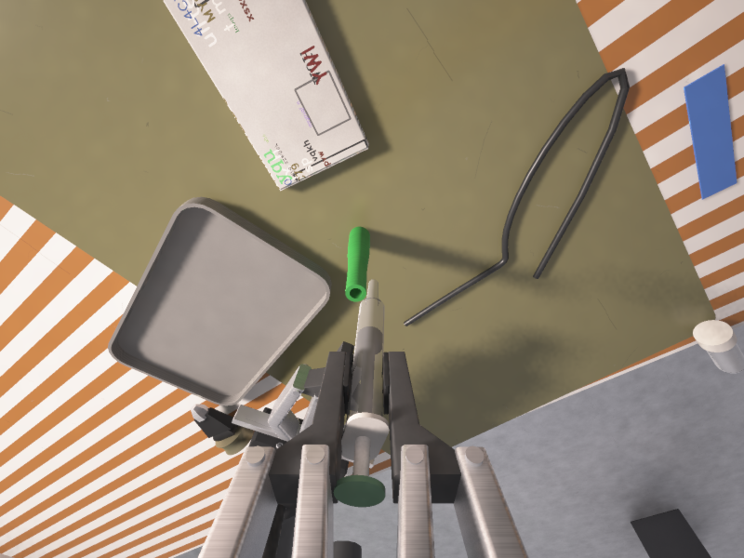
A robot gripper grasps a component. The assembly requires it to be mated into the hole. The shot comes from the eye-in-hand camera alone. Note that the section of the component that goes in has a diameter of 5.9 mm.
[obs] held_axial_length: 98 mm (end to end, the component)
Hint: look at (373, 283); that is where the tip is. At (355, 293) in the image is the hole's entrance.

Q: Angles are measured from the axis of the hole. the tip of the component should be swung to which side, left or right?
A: left
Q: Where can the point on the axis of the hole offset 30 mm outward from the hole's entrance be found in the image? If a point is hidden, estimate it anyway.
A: (353, 330)
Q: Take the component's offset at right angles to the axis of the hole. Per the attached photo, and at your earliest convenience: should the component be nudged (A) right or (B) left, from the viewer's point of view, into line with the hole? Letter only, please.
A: B
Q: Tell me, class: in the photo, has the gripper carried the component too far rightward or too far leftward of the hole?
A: It has carried it too far rightward.
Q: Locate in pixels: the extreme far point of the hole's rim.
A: (355, 298)
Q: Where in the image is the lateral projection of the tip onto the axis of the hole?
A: (355, 304)
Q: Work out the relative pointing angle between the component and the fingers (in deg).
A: 2°
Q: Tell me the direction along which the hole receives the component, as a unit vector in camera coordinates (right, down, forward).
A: [0.00, -0.54, 0.84]
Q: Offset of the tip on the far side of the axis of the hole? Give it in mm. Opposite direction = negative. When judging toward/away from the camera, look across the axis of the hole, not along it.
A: -13
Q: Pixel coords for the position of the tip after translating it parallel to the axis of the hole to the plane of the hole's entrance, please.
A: (373, 272)
